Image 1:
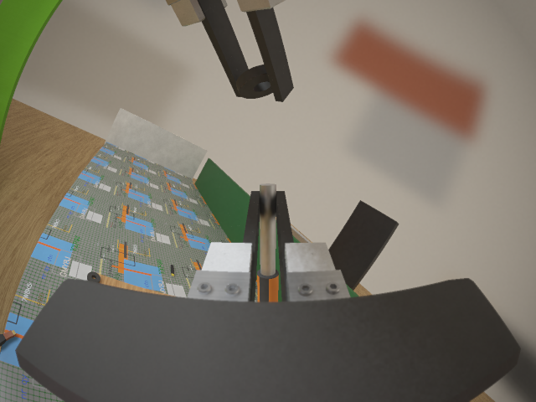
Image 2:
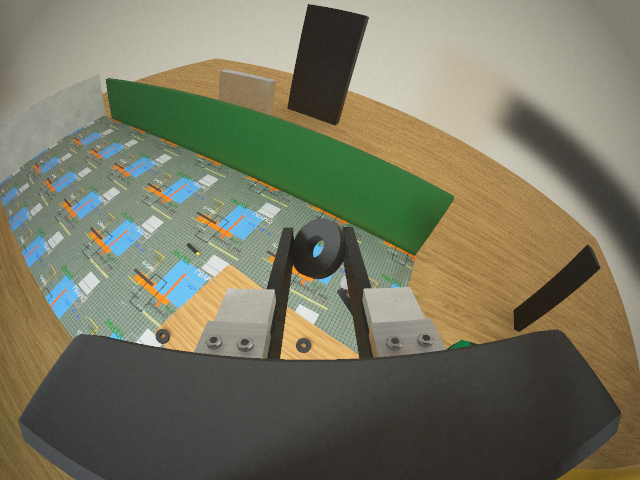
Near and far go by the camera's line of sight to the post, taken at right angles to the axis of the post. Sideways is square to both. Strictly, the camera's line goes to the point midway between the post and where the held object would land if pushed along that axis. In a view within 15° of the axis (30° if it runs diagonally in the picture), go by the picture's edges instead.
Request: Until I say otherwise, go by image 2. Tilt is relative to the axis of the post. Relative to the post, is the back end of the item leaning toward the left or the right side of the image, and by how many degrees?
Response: Toward the left side, 20 degrees

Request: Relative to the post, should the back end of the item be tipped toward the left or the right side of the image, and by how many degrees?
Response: Toward the right side, 20 degrees

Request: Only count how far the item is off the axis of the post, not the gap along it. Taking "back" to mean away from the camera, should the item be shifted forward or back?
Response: forward

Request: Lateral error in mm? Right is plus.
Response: -3.6 mm

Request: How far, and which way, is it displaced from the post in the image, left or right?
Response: 3.6 mm left
